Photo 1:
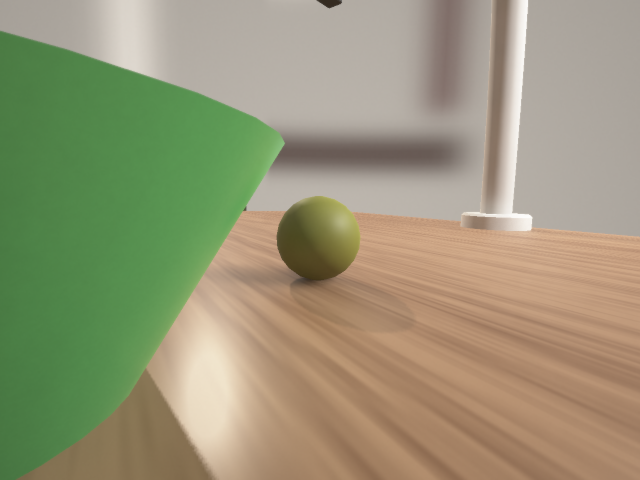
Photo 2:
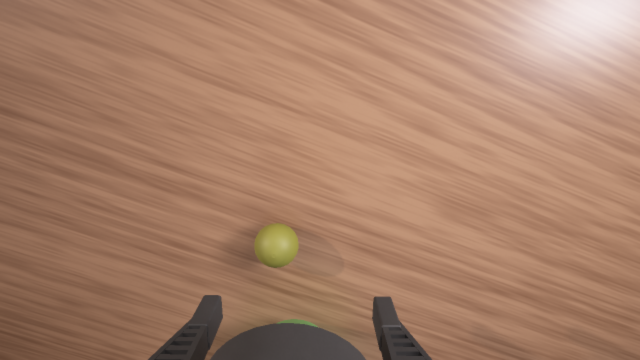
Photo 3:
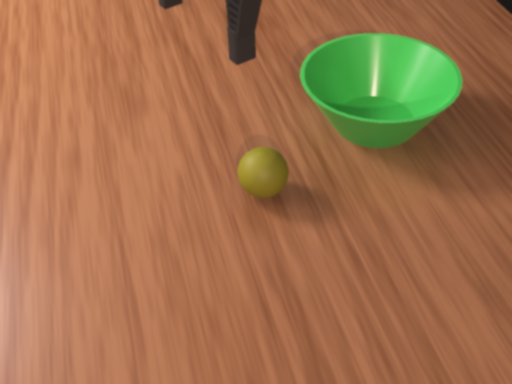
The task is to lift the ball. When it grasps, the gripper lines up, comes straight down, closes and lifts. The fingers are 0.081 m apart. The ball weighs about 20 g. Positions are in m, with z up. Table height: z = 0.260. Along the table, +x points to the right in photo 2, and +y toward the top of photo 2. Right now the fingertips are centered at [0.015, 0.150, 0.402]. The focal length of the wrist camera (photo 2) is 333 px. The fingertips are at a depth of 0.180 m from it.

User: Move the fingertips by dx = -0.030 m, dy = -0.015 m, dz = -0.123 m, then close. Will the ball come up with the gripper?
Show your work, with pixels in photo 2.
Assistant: Open fingertips: [228, 234] and [317, 235]
Their height above the table: 0.019 m
Way in: clear.
The fingers overlap it by 0.020 m from their tips.
Width at the pads: 0.038 m
Once gripped, the pads press on it about 10° from head-on.
Weight: about 20 g
Center of mass: [276, 245], 0.010 m horizontally from the middle of where it's gripped
The pads can hold that.
Answer: Yes.

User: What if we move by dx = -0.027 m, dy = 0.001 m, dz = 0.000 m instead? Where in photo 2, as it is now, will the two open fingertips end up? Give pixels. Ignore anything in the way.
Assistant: [172, 305] and [322, 307]

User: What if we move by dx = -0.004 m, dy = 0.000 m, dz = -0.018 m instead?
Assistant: [223, 287] and [360, 288]

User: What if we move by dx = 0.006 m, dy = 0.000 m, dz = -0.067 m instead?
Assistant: [256, 248] and [366, 249]

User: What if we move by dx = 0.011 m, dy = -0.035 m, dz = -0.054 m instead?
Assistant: [262, 300] and [374, 301]

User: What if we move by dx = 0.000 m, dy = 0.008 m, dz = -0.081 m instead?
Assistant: [250, 230] and [356, 231]

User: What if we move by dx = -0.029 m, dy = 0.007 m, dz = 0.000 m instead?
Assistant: [166, 295] and [318, 296]

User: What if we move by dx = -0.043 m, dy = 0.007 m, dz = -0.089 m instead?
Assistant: [198, 227] and [301, 228]

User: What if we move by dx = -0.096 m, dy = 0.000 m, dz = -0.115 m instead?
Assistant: [148, 222] and [241, 223]
